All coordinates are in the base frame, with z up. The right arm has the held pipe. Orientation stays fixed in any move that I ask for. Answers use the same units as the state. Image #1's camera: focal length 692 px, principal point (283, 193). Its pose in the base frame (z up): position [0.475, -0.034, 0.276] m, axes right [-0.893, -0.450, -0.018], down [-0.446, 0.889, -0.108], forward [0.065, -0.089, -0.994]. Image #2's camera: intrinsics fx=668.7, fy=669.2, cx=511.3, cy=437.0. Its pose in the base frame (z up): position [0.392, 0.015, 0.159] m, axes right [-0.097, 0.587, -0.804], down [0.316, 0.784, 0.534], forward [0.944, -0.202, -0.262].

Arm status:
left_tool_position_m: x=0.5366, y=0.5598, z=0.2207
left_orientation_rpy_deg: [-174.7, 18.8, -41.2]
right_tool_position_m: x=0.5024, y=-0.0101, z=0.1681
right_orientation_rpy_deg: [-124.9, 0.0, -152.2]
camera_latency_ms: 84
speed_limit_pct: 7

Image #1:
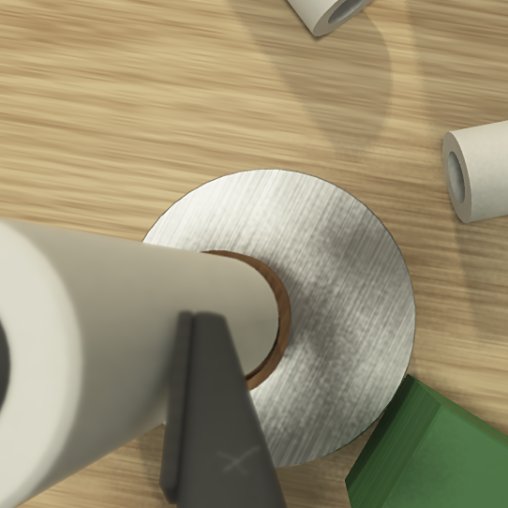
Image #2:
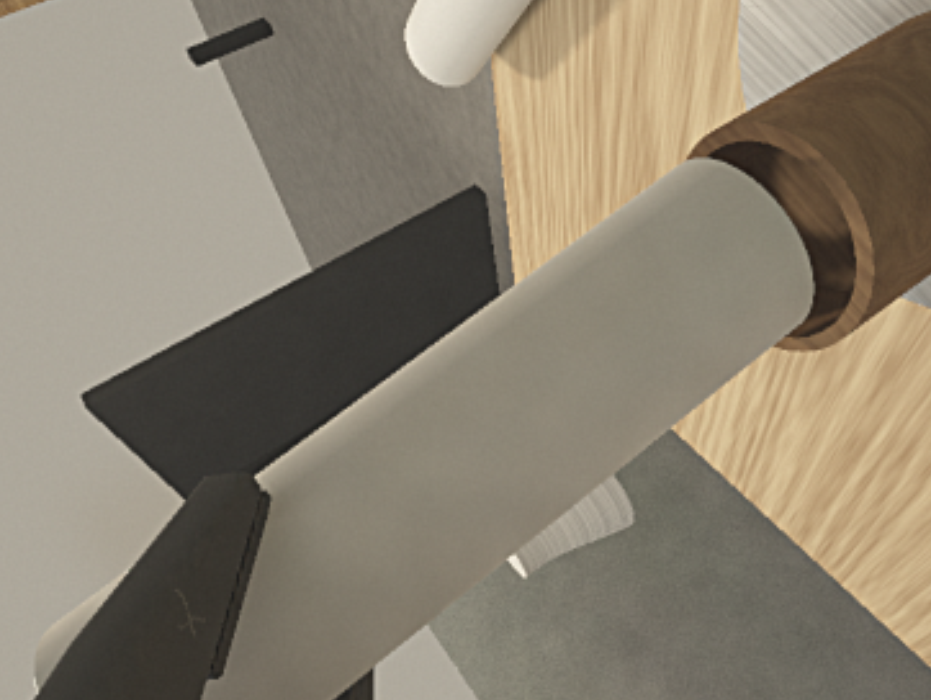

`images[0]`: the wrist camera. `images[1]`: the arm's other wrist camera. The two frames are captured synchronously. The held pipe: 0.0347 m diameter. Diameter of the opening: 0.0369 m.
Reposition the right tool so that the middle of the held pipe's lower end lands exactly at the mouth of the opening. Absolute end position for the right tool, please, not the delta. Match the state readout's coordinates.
x=0.5025, y=-0.0078, z=0.1627
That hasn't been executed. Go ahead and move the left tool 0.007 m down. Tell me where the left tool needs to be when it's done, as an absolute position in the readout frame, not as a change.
x=0.5366, y=0.5598, z=0.2137
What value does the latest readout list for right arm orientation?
[-124.9, 0.0, -152.2]
